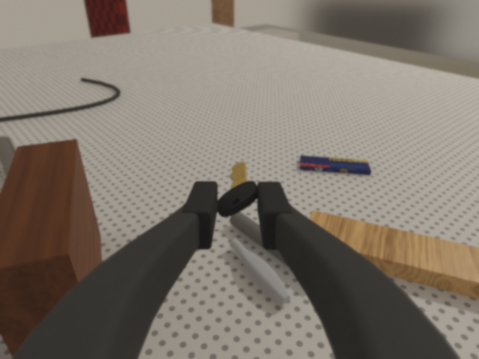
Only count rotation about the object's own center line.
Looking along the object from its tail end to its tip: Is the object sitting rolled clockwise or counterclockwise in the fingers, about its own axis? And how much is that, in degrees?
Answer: 30.7° counterclockwise
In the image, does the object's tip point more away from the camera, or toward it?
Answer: away
